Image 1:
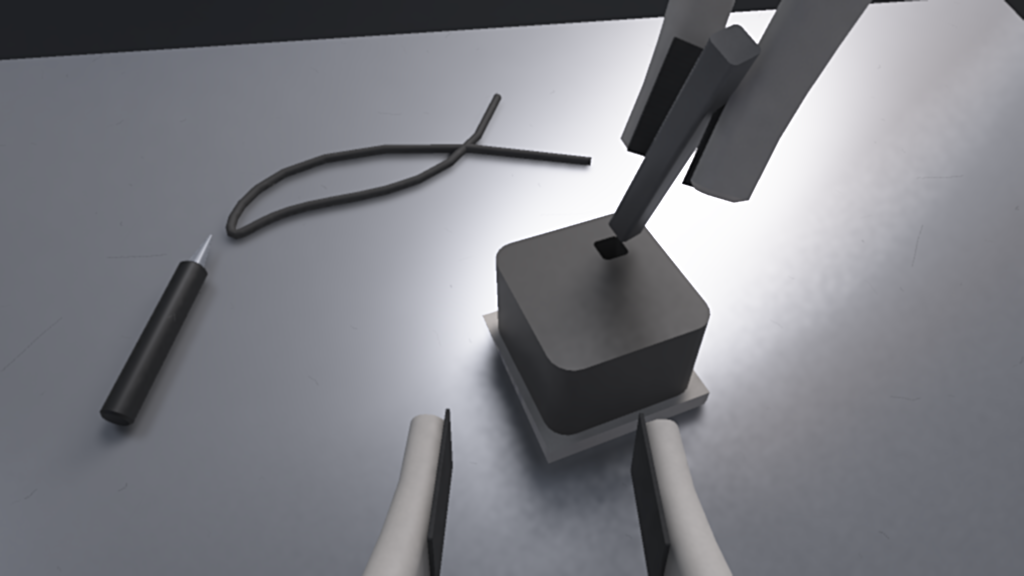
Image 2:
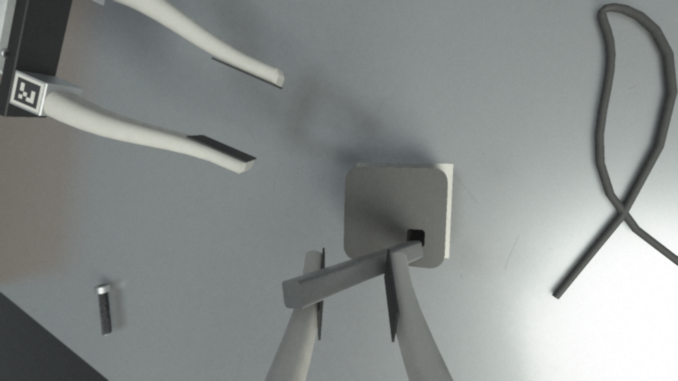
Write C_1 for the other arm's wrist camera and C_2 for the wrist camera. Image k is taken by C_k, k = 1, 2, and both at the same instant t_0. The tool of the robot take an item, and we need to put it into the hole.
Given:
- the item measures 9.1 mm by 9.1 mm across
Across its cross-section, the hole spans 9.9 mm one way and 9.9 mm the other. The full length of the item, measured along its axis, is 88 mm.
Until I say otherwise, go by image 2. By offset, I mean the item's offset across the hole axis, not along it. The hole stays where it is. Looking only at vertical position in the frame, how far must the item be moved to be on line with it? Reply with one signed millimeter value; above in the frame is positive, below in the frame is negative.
+4.6 mm
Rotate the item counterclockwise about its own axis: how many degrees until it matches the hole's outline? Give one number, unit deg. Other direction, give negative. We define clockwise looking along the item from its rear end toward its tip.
-12
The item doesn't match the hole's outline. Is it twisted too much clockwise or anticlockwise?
anticlockwise
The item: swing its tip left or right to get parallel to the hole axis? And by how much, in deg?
left, 22°
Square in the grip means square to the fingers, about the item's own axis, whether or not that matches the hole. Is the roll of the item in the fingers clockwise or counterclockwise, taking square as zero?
counterclockwise
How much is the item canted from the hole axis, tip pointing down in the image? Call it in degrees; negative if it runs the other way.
1
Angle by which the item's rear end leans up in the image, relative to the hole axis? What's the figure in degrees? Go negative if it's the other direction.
1
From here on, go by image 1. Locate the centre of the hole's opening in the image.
x=610, y=247
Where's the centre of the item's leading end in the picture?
x=625, y=227
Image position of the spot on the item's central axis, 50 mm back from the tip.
x=675, y=142
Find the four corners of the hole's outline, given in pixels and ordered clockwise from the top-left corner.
x=591, y=242, x=616, y=234, x=630, y=253, x=604, y=261
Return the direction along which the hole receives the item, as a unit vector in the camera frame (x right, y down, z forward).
[0.01, 0.67, 0.75]
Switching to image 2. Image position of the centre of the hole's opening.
x=415, y=237
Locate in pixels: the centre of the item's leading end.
x=414, y=249
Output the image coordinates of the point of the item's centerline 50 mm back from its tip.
x=359, y=269
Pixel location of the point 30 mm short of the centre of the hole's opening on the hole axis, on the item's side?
x=410, y=250
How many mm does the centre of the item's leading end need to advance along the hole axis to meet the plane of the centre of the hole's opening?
7.9 mm
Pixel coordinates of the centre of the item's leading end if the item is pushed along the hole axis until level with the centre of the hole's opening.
x=415, y=246
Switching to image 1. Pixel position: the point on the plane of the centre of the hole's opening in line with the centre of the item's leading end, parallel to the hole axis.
x=622, y=244
